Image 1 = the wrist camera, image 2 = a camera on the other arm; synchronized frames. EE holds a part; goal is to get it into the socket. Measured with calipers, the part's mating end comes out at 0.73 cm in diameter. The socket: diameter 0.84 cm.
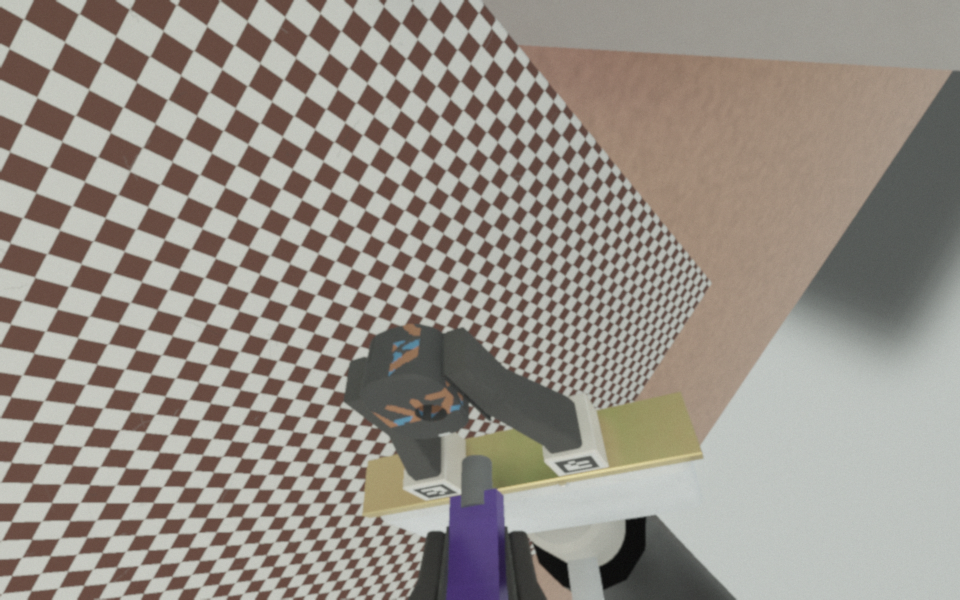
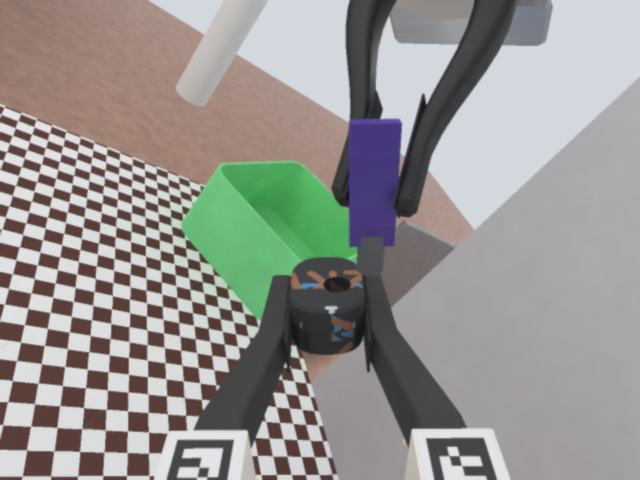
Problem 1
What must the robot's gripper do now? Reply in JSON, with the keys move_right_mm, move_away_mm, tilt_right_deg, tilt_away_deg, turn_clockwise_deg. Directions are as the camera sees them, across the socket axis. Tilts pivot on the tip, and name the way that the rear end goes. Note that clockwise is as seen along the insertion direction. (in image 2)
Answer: {"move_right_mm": -9.3, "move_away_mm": 8.0, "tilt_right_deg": 0, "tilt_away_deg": 0, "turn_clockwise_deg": 0}
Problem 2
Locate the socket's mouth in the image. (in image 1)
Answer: [430, 413]
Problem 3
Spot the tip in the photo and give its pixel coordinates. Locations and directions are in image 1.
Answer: [476, 461]
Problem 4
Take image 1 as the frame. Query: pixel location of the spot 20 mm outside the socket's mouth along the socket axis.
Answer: [424, 493]
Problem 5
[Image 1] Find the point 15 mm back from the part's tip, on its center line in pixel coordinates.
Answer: [476, 527]
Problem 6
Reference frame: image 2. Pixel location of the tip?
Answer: [370, 269]
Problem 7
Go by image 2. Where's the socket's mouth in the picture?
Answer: [337, 284]
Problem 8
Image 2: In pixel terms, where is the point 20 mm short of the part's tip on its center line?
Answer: [372, 201]
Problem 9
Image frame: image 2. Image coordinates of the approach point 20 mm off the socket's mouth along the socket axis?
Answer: [336, 224]
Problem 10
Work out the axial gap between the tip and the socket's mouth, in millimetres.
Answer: 10.6
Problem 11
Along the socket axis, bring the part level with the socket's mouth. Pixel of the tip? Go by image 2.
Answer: [368, 301]
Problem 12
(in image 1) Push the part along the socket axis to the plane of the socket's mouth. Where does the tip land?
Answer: [476, 421]
